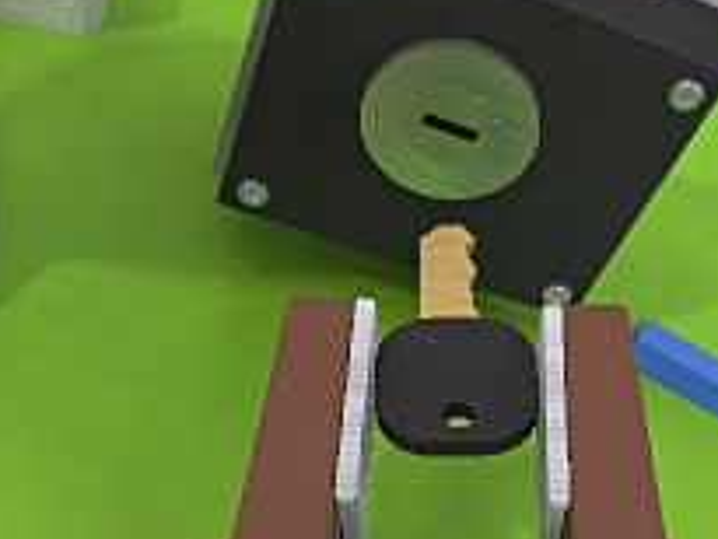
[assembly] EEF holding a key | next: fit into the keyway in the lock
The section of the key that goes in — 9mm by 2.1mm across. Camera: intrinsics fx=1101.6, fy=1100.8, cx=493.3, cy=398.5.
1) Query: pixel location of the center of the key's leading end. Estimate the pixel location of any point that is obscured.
(450, 230)

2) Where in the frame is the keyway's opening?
(450, 127)

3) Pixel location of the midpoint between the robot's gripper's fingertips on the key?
(458, 335)

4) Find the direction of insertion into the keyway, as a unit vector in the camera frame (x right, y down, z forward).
[0.03, -0.75, 0.66]

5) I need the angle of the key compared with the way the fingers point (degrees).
4°

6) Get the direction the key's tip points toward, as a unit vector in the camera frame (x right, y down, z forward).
[-0.05, -0.77, 0.64]

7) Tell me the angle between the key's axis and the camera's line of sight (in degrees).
42°

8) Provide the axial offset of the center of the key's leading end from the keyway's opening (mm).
28 mm

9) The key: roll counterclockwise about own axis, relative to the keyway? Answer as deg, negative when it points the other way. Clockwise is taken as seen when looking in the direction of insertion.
21

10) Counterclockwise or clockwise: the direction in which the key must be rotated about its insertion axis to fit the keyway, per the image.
clockwise

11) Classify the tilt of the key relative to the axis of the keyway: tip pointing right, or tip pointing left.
left

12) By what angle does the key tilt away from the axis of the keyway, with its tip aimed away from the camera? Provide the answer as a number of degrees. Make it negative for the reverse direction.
-1

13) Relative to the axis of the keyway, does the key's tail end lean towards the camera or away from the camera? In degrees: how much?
away, 1°
